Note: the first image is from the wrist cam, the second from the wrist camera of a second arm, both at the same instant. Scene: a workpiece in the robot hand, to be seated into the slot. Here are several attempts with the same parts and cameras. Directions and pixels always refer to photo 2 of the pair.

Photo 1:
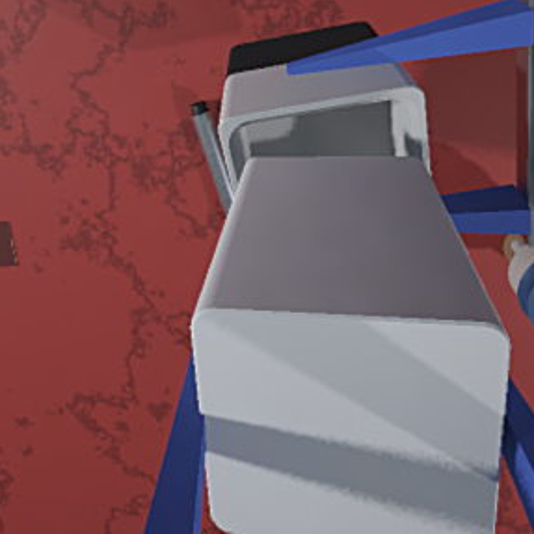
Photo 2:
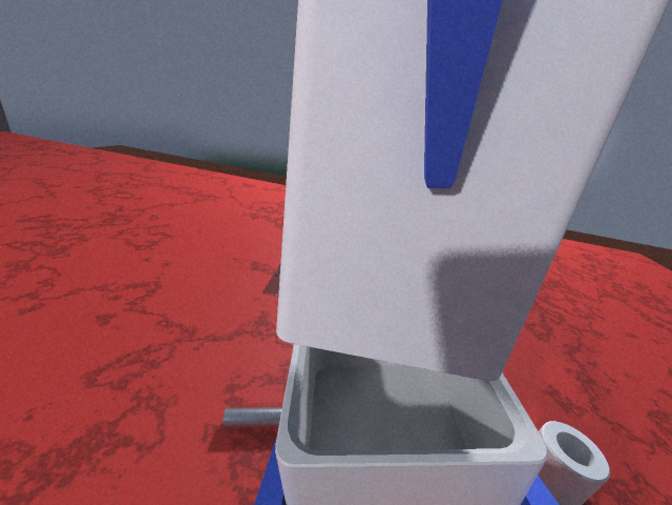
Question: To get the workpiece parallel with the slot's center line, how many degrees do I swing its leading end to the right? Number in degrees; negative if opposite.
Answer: 7
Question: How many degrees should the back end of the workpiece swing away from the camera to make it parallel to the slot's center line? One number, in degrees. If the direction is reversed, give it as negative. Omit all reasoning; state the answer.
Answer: -7
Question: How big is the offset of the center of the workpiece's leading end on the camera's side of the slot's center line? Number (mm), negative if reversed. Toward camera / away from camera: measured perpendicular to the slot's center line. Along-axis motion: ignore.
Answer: -1.5

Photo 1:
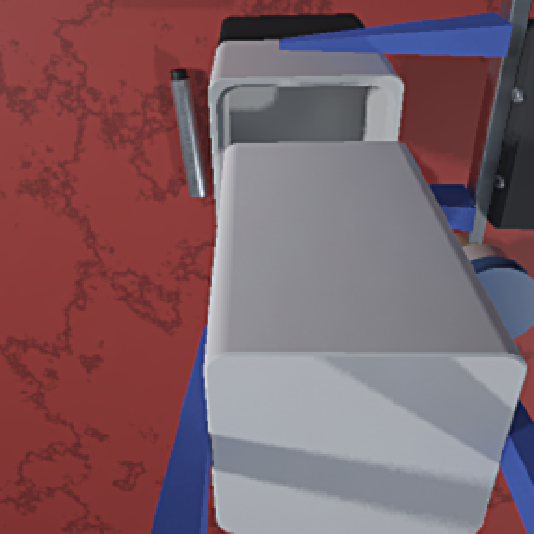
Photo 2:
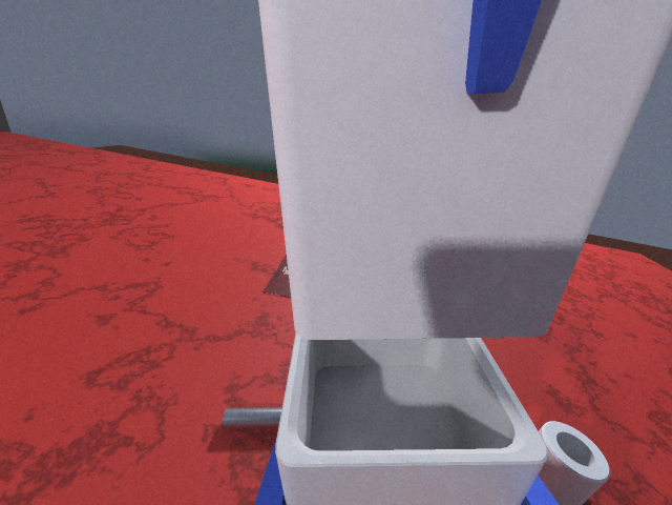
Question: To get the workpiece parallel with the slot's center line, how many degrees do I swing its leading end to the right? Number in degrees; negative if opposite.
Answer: 0
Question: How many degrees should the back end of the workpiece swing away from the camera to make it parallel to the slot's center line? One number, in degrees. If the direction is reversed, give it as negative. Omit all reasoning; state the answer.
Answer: 0
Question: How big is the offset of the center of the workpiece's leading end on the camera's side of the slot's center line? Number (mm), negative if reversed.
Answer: 0.0

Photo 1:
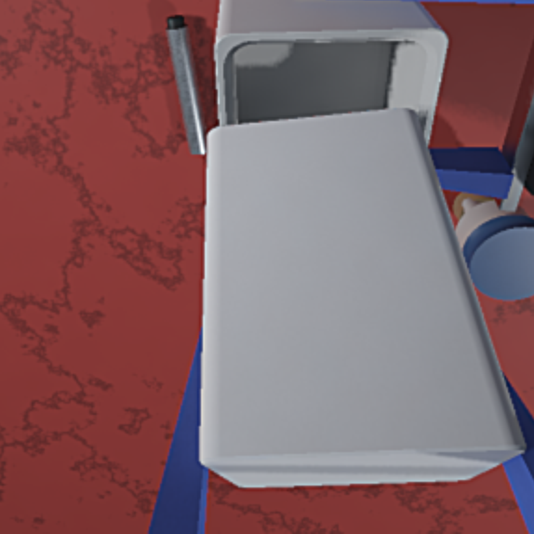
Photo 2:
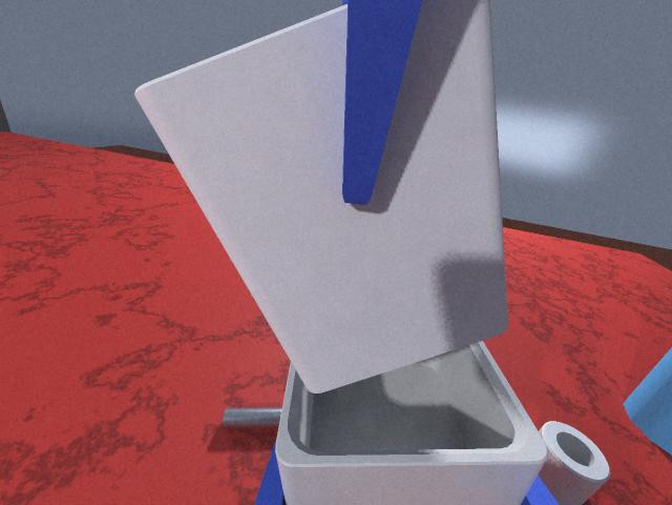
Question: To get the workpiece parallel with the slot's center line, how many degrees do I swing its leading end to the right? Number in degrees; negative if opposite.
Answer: -17
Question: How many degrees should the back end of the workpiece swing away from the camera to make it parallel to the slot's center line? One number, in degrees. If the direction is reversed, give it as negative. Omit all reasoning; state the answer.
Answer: 5
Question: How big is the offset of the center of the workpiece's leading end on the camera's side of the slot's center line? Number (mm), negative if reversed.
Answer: -4.5
